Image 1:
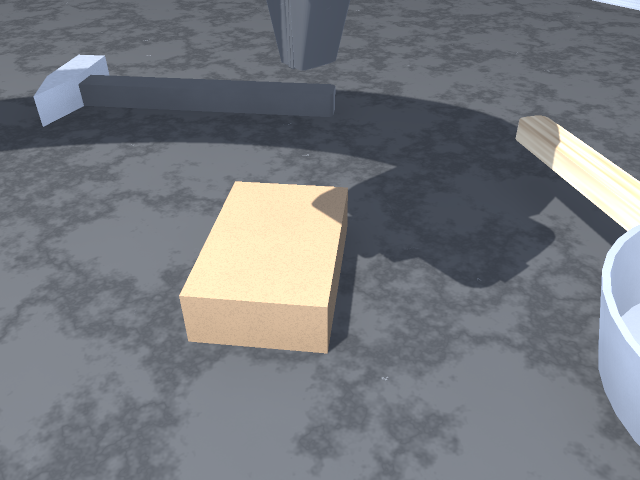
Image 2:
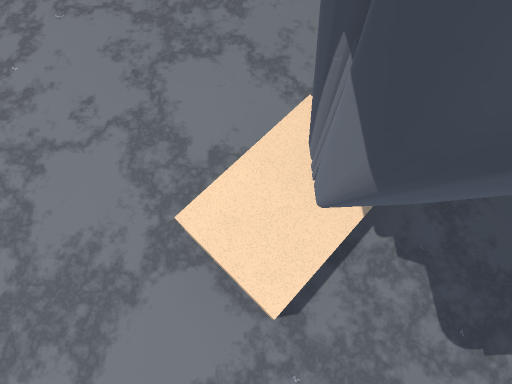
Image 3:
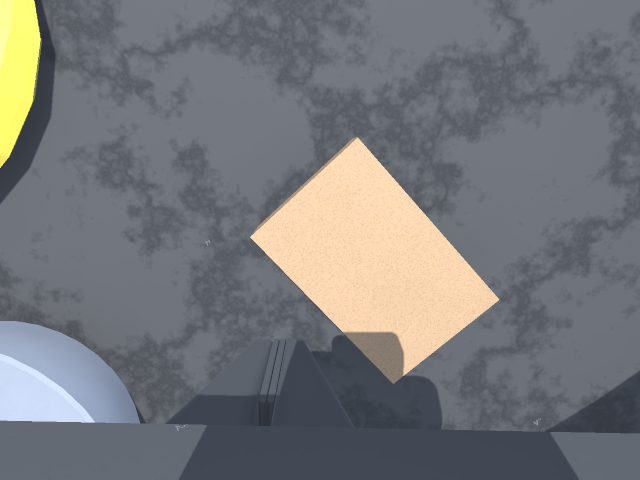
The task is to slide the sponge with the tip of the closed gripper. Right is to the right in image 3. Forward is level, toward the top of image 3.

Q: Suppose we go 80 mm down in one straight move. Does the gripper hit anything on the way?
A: No
